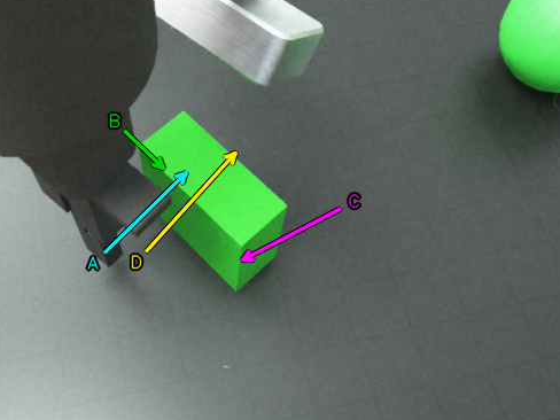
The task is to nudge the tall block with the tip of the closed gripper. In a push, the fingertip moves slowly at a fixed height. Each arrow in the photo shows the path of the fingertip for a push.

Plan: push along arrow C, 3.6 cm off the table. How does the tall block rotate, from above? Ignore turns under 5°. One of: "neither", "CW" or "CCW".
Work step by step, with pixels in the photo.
The push goes from (339, 209) to (242, 259).
In the photo, it goes mostly left.
The center of mass is at (211, 205). Projected to the push's height, it's at (211, 199).
The push's line passes below the center of mass.
Pushing left, below the center of mass, turns it clockwise.
Answer: CW
